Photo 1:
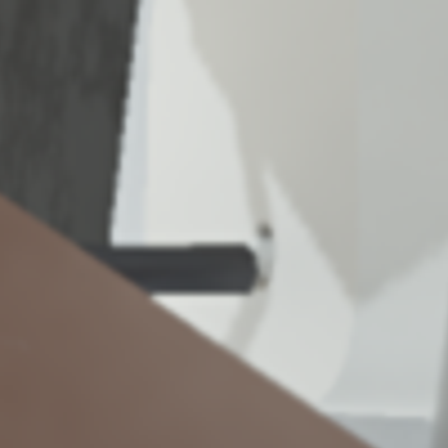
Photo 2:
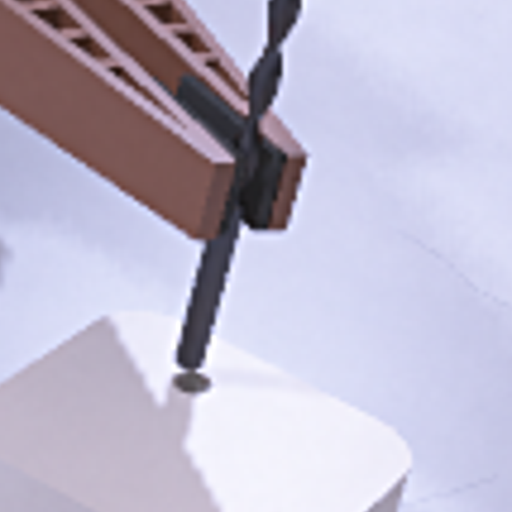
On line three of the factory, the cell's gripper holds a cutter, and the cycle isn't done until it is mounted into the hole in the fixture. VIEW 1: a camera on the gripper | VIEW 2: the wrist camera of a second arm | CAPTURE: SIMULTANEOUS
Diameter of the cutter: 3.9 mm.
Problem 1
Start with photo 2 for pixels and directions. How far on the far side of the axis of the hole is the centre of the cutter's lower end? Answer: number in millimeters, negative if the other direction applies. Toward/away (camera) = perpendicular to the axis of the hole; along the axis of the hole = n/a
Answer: +1.9
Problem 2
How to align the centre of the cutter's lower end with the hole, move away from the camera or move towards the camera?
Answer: towards
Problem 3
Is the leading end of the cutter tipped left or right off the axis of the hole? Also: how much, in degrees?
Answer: 3° left
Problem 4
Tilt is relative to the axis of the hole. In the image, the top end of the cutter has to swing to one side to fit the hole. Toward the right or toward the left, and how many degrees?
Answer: Toward the left, 3°
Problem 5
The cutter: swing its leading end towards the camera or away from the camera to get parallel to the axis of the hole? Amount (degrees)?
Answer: 2° away
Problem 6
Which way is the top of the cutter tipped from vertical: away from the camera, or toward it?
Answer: away
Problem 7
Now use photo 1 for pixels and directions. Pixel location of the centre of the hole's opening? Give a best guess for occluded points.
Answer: (261, 255)
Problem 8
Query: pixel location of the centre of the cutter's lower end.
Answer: (251, 269)
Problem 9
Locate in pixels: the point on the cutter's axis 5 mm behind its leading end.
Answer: (183, 269)
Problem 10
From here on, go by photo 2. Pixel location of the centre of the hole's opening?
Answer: (192, 382)
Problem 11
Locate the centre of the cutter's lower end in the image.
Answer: (187, 364)
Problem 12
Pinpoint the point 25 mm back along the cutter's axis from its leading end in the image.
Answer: (233, 195)
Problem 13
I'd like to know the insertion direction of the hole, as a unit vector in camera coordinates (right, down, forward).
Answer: [-0.17, 0.82, 0.55]
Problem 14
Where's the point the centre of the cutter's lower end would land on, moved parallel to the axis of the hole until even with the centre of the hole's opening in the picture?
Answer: (186, 372)
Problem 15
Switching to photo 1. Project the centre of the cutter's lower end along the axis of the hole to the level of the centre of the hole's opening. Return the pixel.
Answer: (270, 270)
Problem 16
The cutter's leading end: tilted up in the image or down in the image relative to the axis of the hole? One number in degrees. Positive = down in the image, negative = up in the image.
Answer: -4
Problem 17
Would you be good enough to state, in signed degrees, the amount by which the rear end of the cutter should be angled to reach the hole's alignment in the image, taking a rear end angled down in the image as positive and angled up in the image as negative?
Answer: -4°
